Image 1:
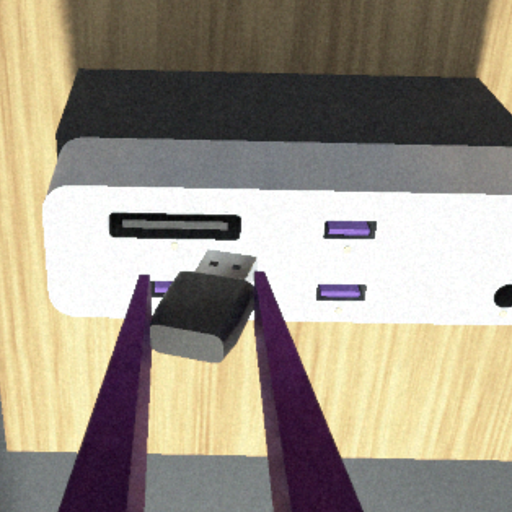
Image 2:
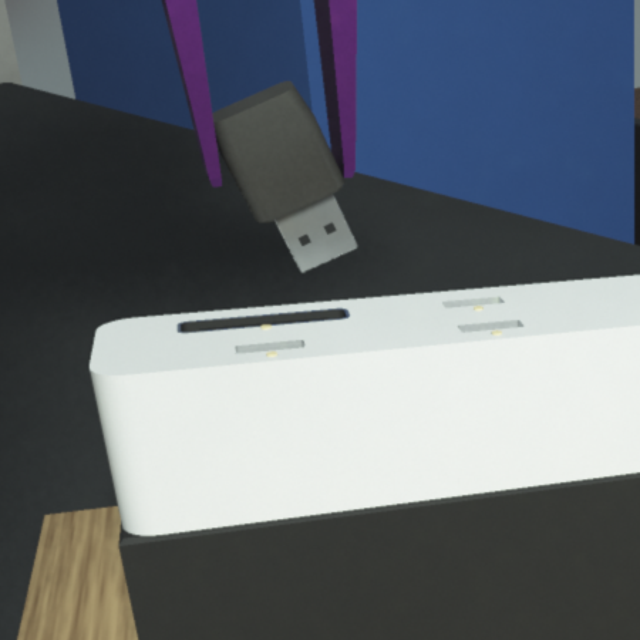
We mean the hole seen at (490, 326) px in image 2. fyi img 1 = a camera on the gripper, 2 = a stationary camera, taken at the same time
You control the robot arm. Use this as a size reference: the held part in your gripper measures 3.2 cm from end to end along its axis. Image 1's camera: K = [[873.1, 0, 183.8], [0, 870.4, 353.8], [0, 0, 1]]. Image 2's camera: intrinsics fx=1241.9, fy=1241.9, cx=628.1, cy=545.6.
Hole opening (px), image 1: (341, 292)
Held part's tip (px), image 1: (232, 260)
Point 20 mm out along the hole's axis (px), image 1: (353, 336)
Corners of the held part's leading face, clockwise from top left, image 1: (207, 248), (258, 255), (258, 272), (208, 264)
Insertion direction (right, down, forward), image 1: [0.00, -0.57, 0.82]
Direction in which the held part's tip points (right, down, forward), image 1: [0.34, -0.62, 0.71]
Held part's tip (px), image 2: (328, 256)
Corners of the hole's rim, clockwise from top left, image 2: (456, 325), (519, 319), (525, 326), (461, 332)
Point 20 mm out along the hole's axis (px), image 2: (485, 222)
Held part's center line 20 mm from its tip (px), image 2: (280, 161)
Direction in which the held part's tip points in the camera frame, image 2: [0.29, 0.73, 0.62]
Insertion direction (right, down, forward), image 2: [0.00, 0.89, 0.46]
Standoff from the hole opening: 12.1 mm
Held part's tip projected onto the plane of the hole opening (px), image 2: (334, 317)
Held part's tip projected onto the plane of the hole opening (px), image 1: (230, 236)
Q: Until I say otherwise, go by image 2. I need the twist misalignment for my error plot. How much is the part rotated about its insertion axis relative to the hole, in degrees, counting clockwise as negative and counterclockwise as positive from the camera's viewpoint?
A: 3°
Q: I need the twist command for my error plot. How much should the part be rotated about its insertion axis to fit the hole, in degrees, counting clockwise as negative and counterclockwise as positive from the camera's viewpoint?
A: -3°
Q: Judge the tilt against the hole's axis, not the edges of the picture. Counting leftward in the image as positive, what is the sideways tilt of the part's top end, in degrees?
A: 19°
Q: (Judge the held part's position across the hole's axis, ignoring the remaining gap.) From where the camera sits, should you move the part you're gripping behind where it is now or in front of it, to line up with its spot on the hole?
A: In front
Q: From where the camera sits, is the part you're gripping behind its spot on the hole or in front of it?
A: Behind
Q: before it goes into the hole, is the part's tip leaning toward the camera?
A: no
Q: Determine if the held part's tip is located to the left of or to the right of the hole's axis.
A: Left
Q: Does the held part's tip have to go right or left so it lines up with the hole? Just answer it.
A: Right
